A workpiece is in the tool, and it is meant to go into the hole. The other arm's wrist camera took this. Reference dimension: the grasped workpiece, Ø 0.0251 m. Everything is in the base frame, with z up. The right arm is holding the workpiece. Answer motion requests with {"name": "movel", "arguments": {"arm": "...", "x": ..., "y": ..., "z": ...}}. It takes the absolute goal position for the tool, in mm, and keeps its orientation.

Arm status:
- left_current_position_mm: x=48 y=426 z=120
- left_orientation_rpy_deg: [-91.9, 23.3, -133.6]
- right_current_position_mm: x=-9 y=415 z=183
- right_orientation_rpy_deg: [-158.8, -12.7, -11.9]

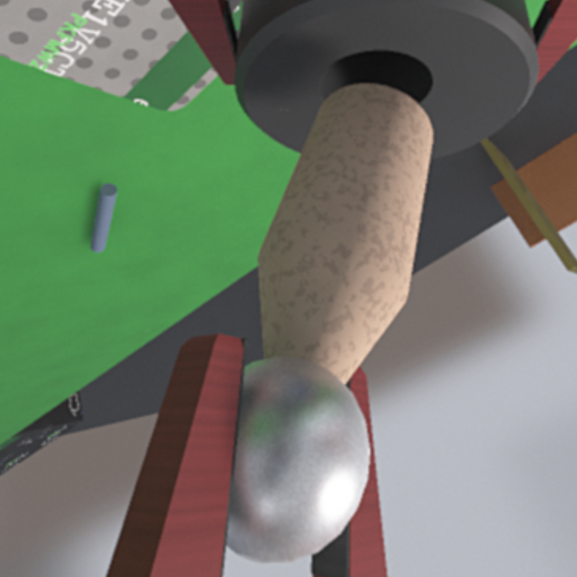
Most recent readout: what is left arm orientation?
[-91.9, 23.3, -133.6]
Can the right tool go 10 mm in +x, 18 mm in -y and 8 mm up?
{"name": "movel", "arguments": {"arm": "right", "x": 1, "y": 397, "z": 191}}
